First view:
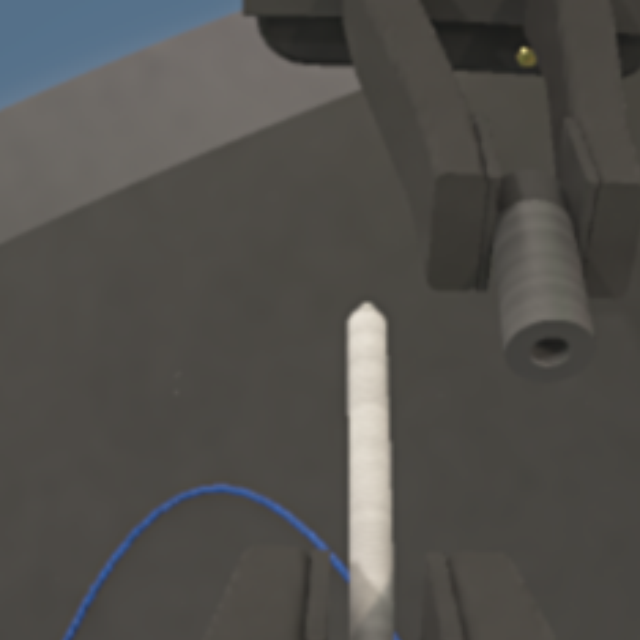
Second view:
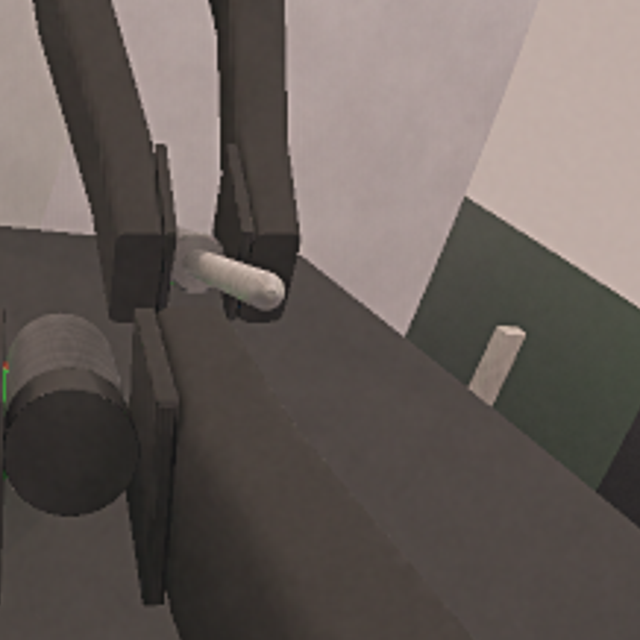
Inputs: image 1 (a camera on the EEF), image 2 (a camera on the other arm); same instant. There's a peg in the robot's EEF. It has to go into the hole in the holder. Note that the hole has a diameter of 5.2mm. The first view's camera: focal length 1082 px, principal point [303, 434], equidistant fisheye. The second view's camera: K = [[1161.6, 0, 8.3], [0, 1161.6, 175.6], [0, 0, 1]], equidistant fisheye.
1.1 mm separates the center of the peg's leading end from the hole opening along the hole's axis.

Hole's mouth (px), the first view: [550, 351]
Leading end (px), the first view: [366, 306]
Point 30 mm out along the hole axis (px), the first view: [574, 538]
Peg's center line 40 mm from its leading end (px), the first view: [371, 595]
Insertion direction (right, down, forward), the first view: [0.04, -0.78, 0.62]
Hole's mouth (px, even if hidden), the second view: [60, 364]
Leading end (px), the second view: [271, 293]
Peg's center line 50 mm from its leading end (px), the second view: [198, 264]
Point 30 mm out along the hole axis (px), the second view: [53, 311]
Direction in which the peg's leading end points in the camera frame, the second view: [0.01, 0.00, -1.00]
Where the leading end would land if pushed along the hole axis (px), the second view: [273, 295]
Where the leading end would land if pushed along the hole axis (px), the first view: [366, 299]
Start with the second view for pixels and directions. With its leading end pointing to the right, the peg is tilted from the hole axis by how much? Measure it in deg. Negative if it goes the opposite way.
1.5
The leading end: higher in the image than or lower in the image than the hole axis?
Higher
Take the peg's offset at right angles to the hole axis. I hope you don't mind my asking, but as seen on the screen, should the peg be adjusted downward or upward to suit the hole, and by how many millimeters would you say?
Downward, 8 mm
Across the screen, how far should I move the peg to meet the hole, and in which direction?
25 mm to the left
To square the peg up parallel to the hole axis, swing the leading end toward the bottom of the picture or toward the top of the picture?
Down
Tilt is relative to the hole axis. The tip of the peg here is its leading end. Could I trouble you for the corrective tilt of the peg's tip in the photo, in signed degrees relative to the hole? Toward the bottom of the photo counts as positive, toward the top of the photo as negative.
+5.7°
